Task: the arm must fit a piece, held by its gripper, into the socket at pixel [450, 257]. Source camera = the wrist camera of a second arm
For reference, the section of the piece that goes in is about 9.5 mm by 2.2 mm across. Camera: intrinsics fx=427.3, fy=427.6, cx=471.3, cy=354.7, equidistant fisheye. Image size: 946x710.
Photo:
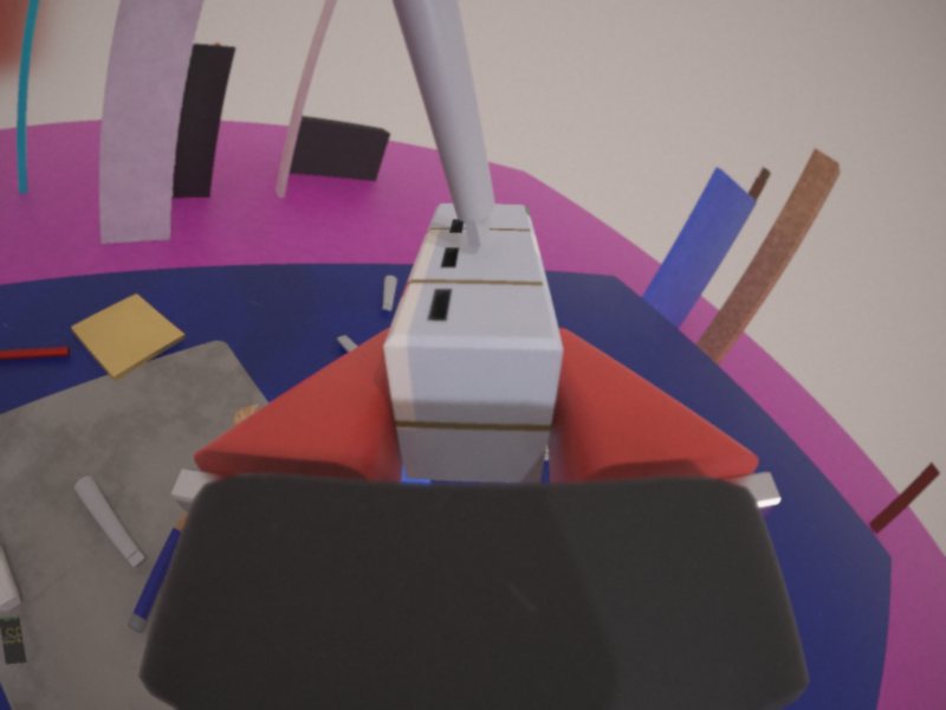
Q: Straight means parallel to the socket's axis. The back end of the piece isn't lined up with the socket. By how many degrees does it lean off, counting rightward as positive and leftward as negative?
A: -12°
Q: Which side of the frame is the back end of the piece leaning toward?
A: Left
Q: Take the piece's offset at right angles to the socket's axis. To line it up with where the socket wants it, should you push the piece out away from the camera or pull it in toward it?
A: Pull in
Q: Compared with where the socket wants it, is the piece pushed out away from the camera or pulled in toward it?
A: Pushed out
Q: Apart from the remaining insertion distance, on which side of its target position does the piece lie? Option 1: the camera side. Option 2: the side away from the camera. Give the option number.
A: 2
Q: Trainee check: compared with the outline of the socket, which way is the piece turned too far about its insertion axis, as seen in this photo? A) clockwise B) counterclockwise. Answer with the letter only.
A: A
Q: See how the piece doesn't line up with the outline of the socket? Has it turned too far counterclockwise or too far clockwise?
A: clockwise
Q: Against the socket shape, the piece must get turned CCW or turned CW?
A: CCW
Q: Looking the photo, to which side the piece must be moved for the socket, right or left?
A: Left
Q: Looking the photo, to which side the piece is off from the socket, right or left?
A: Right
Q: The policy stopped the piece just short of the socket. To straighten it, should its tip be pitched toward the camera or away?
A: Its tip should be pitched toward the camera.
